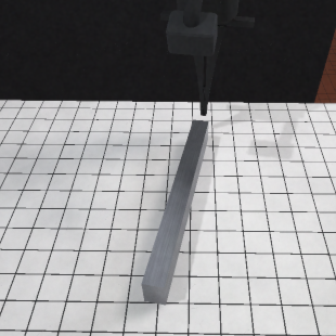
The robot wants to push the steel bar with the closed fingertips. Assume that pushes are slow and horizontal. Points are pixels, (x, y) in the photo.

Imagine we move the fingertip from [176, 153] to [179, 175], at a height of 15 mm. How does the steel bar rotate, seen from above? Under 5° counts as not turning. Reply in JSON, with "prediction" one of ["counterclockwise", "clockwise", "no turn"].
{"prediction": "no turn"}
